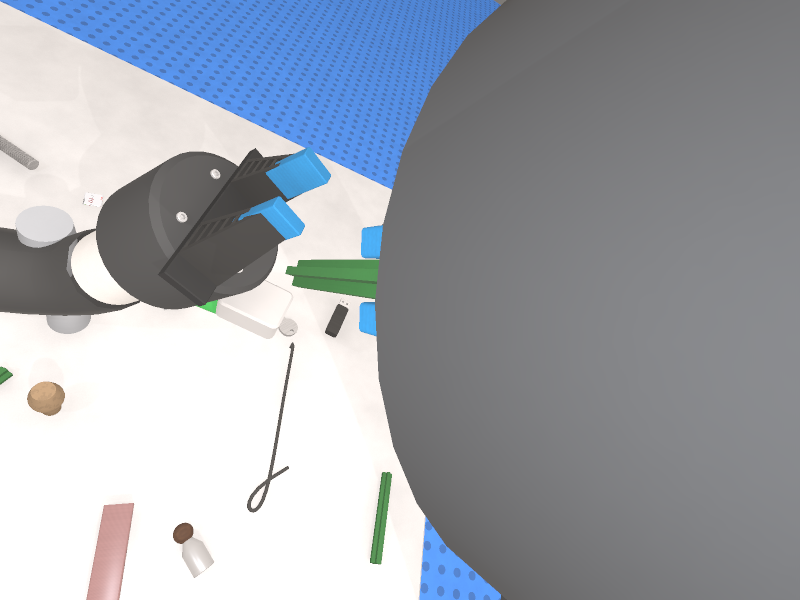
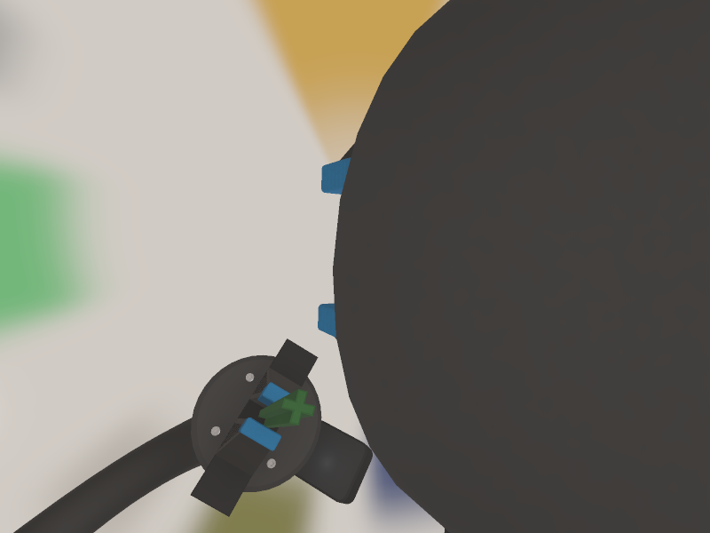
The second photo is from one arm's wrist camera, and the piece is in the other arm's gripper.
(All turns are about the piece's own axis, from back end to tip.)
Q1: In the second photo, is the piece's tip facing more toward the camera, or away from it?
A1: Toward

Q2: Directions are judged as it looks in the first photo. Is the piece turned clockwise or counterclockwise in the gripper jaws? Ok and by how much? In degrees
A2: Clockwise, 15 deg
